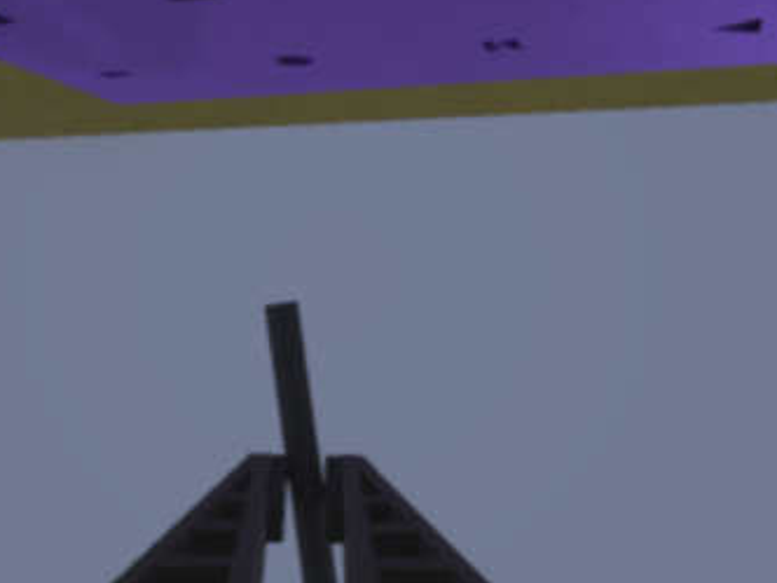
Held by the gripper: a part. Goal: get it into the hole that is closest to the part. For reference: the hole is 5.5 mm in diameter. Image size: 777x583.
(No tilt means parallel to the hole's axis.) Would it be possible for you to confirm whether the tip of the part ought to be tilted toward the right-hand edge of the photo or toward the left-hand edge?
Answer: It ought to be tilted toward the right-hand edge.

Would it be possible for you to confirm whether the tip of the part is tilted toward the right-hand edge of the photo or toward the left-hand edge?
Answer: It is tilted toward the left-hand edge.

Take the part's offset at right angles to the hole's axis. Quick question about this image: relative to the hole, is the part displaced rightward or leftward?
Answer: It's displaced leftward.
